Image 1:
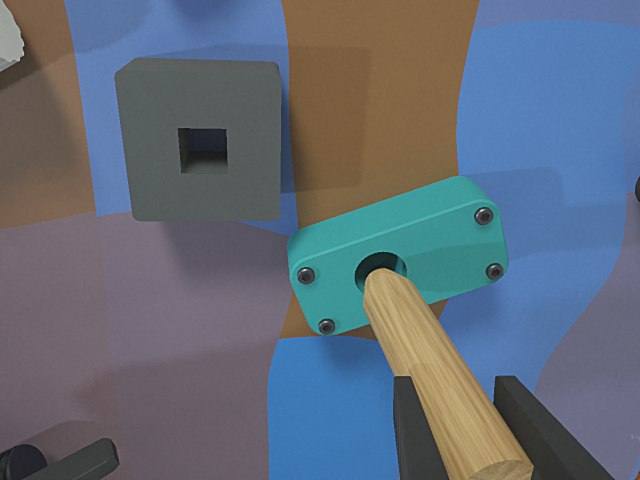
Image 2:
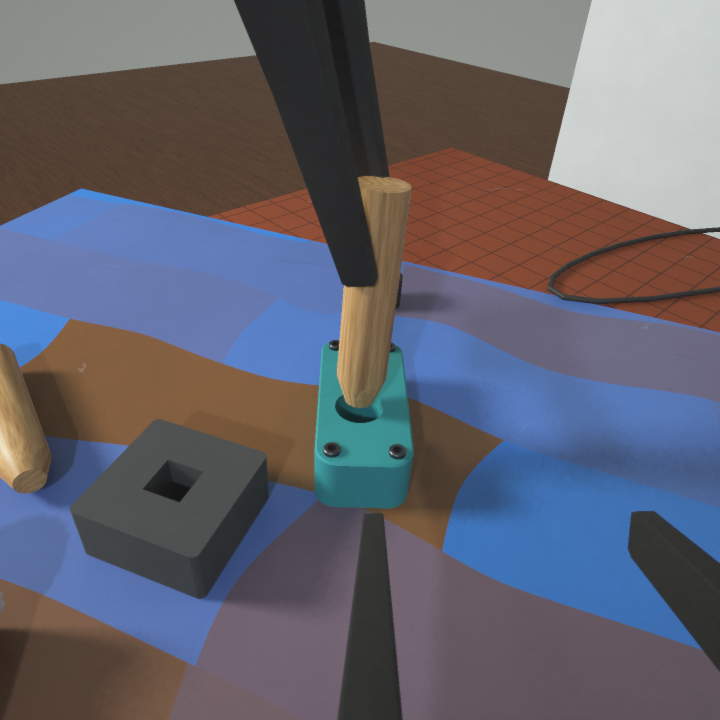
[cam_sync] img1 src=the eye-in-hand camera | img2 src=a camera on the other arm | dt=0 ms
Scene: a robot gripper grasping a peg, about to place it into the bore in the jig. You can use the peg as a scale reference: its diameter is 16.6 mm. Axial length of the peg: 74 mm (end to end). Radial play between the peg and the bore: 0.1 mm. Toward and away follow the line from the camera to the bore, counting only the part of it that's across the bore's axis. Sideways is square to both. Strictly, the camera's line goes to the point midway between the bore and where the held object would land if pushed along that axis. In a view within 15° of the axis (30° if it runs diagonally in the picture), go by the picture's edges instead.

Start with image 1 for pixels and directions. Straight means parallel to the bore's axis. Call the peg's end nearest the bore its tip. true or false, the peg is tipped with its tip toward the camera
true
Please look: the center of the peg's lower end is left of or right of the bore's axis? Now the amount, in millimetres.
Left, 0.9 mm
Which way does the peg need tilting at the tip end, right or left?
Right
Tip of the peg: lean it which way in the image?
Right
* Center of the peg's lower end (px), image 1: (380,282)
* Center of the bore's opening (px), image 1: (380,275)
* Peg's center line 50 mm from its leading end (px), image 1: (446,399)
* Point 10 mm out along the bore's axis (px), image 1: (387,292)
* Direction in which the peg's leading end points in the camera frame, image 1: [-0.20, -0.46, 0.86]
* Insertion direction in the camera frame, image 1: [-0.10, -0.46, 0.88]
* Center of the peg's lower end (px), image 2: (359,399)
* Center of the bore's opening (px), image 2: (359,406)
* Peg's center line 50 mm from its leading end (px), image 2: (373,263)
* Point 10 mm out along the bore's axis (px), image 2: (360,384)
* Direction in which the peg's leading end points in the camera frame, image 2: [-0.08, 0.85, 0.52]
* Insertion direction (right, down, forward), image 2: [-0.05, 0.80, 0.60]
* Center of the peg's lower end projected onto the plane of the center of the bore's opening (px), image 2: (358,408)
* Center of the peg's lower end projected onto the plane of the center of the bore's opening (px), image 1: (377,275)
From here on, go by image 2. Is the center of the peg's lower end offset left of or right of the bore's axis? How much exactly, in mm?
Left, 0.2 mm
